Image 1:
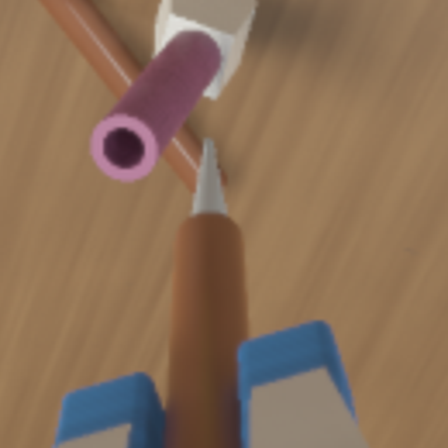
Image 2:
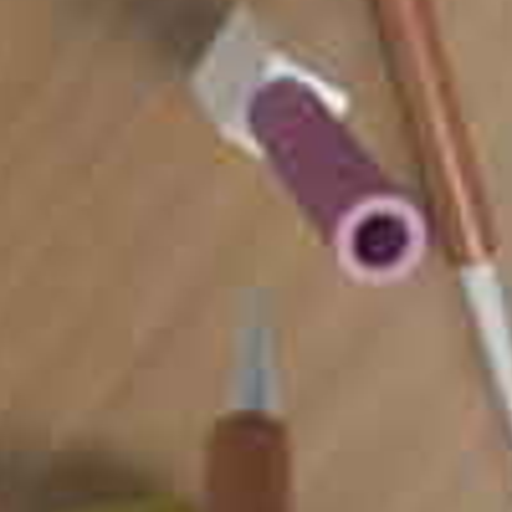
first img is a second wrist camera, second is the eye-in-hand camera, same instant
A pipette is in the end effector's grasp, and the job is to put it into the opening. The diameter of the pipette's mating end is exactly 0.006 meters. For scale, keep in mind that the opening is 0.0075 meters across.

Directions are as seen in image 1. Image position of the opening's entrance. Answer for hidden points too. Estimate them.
[123, 148]
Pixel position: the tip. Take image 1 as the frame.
[208, 141]
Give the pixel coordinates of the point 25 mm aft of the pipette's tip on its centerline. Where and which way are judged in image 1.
[209, 192]
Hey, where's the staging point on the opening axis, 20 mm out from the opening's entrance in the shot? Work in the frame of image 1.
[91, 191]
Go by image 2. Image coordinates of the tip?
[254, 291]
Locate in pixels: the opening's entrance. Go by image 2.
[380, 241]
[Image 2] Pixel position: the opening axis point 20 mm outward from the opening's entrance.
[424, 298]
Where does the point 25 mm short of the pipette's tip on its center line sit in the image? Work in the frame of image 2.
[252, 371]
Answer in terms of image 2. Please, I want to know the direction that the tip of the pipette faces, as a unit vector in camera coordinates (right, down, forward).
[0.01, -0.47, 0.88]
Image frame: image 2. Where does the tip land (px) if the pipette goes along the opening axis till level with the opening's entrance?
[235, 258]
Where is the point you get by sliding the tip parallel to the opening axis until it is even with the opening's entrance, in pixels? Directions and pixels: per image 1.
[223, 118]
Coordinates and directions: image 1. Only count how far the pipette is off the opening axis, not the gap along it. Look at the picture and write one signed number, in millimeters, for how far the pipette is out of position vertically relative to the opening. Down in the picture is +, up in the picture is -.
-7 mm
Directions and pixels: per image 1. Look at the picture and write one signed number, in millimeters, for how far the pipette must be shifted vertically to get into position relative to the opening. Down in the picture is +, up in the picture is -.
+7 mm
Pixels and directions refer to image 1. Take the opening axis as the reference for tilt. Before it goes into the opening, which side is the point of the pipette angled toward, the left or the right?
It's angled toward the left.
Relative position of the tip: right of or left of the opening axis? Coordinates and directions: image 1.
Right
